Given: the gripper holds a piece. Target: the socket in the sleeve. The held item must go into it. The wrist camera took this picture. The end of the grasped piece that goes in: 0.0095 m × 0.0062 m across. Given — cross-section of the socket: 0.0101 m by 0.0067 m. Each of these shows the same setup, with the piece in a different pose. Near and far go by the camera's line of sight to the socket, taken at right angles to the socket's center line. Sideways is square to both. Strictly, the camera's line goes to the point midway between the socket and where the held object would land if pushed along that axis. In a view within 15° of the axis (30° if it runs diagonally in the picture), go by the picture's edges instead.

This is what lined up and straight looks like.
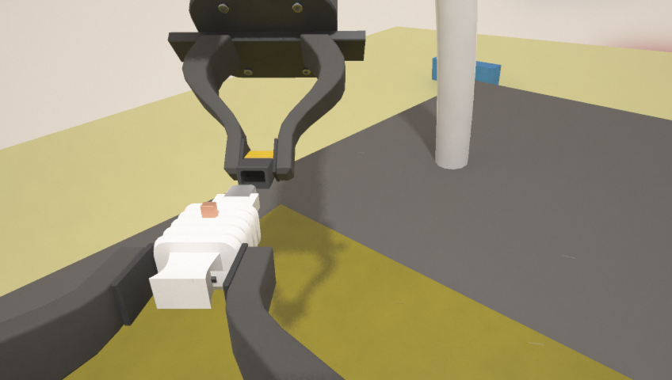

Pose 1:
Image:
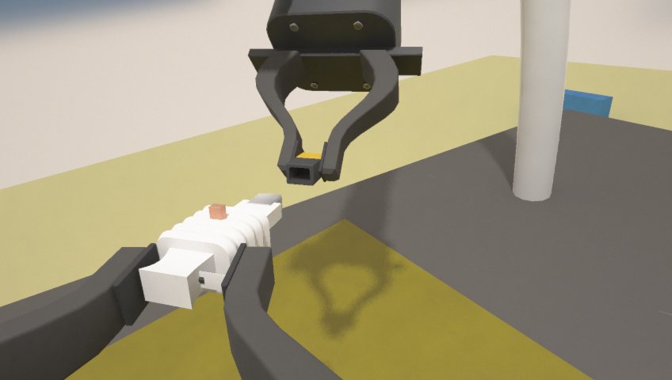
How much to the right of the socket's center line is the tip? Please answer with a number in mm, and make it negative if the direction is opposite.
0

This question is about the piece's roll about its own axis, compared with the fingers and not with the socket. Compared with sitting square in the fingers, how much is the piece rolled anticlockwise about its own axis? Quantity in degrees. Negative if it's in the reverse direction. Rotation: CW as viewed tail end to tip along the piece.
-1

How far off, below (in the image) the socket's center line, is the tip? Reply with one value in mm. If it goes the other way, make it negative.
1

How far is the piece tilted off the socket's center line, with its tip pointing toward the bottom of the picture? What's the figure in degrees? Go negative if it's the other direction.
0

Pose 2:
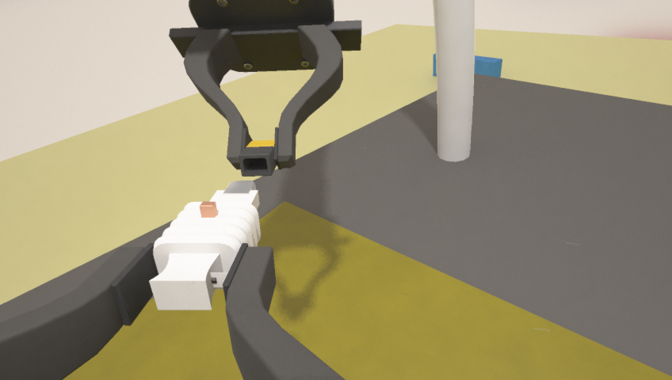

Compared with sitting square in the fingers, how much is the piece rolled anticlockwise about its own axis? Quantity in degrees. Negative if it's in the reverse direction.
0

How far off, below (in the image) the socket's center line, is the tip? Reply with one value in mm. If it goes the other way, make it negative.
2

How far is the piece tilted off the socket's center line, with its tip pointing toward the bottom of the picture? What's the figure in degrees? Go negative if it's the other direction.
-2

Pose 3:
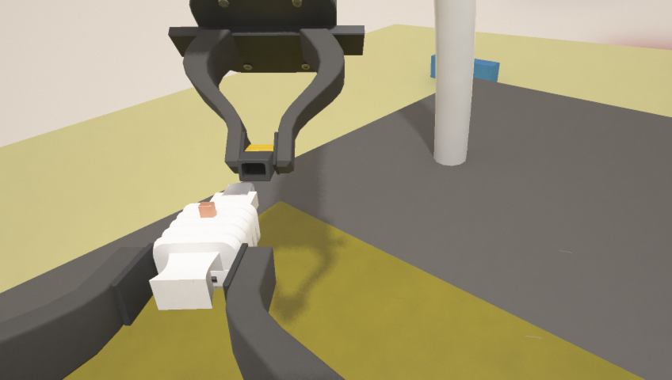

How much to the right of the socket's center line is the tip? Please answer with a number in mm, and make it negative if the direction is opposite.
-1

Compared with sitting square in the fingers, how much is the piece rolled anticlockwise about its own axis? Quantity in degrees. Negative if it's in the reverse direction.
1

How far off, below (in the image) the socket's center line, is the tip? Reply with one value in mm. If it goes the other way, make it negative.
1

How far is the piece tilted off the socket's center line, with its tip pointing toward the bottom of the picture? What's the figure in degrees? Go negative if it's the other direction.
-1

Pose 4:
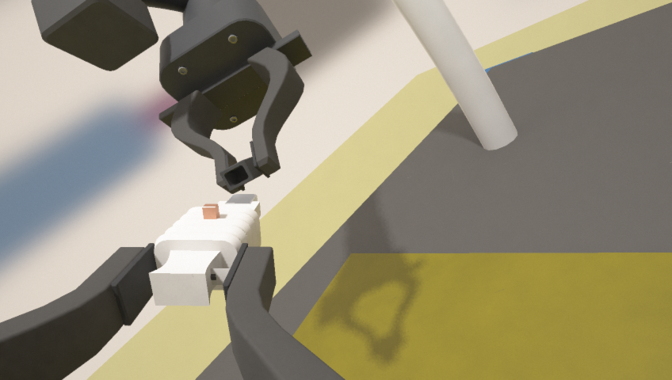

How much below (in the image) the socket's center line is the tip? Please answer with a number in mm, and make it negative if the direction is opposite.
10

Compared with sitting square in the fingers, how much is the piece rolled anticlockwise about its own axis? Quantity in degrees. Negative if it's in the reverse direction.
0

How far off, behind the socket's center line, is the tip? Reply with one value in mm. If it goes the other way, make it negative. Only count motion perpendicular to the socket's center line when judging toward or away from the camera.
-9

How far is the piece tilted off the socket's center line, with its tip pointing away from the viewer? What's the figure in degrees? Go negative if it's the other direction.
2

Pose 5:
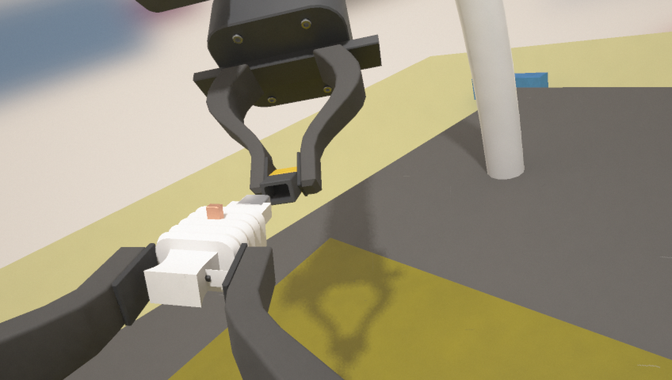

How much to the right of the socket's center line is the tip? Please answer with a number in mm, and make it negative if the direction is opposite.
-5

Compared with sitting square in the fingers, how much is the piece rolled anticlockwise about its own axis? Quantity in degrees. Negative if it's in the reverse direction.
0

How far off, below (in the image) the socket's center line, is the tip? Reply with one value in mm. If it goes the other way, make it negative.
1

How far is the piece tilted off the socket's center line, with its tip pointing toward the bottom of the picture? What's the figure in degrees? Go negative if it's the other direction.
-1

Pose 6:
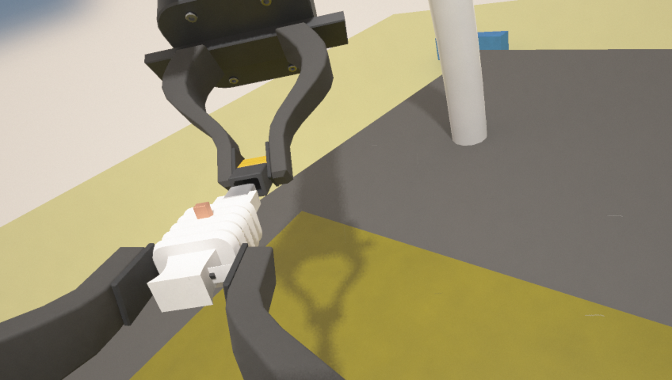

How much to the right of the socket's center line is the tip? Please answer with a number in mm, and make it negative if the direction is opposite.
0

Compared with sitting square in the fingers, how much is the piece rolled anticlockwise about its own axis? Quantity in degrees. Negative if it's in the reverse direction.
11

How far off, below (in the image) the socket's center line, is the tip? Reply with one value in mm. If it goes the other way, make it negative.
0

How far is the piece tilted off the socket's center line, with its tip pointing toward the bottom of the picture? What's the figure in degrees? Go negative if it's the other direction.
0

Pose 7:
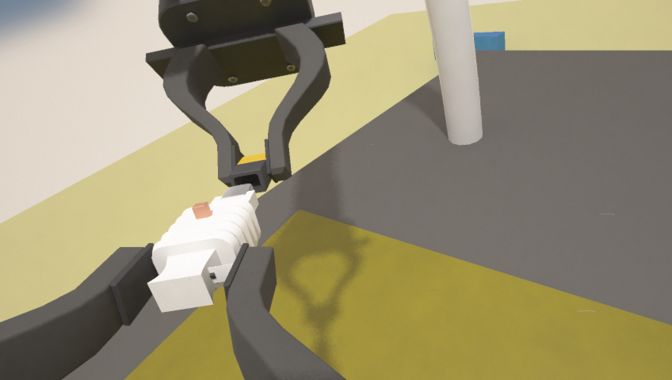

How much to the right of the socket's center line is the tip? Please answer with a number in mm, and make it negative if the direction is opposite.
0

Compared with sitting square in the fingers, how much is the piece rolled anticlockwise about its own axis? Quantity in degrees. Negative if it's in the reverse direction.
10

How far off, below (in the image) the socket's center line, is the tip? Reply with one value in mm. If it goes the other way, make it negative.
0

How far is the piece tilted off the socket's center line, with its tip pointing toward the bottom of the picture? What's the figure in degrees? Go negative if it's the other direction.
0
